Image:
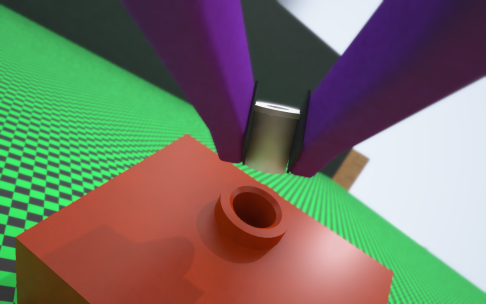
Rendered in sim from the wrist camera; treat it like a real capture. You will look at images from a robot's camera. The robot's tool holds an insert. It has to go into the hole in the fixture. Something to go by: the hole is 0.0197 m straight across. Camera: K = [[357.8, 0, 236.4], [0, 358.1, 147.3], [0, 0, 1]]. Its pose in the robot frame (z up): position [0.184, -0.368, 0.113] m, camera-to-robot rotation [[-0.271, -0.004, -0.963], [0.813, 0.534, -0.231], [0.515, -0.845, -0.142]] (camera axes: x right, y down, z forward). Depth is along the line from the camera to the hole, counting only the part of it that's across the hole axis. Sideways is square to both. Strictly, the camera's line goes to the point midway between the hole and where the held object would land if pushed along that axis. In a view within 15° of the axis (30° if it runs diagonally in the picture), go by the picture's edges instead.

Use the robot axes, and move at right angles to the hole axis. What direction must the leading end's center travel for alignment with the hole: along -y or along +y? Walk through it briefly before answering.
Move right ≈ 4.3 mm, along [-0.13, 0.99, 0.07]
Move to the far side ≈ 1.4 mm, along [-0.88, -0.15, 0.45]
y: 4.3 × 0.99 + 1.4 × -0.15 = 4.0 mm
Answer: +y
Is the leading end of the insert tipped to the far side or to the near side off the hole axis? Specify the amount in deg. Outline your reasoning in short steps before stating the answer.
If it were straight, the insert would be seen about 55° from end-on
It's seen about 75° from end-on
Its rear end leans 75 - 55 = 20° to the far side, so its leading end points to the near side
Answer: Near side, 20°
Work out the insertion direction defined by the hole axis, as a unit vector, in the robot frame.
[-0.46, 0.00, -0.89]
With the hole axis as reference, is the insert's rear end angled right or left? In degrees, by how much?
Left, 16°
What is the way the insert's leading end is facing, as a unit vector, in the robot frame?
[-0.16, 0.31, -0.94]
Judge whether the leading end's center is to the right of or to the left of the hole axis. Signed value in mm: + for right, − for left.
-4.3
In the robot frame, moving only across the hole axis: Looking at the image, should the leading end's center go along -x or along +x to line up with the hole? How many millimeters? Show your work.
Move right ≈ 4.3 mm, along [-0.13, 0.99, 0.07]
Move to the far side ≈ 1.4 mm, along [-0.88, -0.15, 0.45]
x: 4.3 × -0.13 + 1.4 × -0.88 = -1.8 mm
Answer: -x, 1.8 mm
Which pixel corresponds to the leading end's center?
(265, 167)
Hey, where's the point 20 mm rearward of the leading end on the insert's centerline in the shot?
(275, 116)
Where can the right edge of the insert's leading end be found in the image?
(285, 171)
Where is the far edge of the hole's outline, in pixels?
(263, 193)
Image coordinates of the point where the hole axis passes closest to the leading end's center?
(275, 170)
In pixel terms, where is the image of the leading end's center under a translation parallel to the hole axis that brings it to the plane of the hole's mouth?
(246, 203)
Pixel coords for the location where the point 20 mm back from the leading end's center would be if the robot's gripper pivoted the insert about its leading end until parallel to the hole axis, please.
(286, 126)
